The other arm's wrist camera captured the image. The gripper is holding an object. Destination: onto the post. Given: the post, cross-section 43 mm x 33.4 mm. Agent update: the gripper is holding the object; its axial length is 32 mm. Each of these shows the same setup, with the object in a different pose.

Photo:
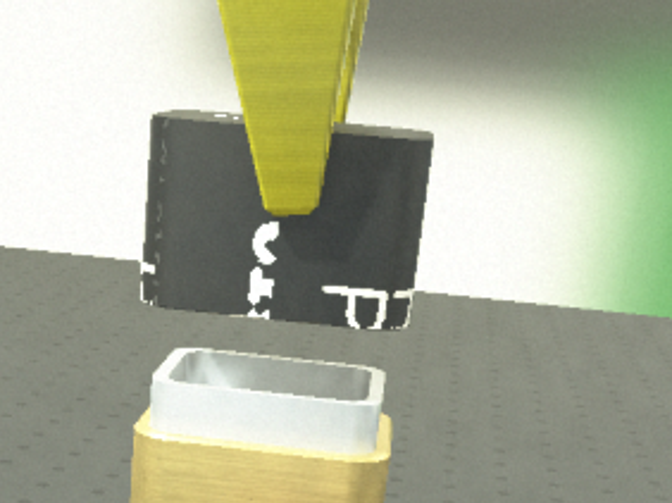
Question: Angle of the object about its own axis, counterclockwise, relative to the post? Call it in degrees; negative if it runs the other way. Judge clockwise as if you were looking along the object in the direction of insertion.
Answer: 0.0
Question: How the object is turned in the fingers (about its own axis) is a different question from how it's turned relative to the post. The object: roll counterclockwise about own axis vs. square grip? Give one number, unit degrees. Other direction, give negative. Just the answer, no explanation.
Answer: 0.0

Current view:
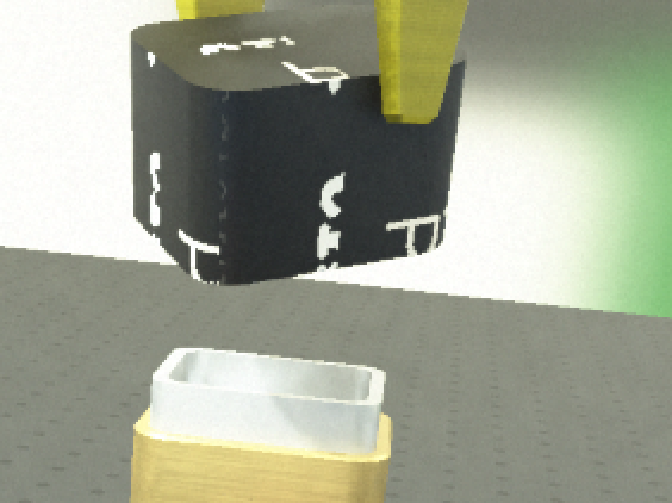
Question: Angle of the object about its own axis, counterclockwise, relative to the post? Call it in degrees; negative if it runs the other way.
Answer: +32.1
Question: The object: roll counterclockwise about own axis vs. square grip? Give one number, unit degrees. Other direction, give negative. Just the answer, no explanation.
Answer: -15.4
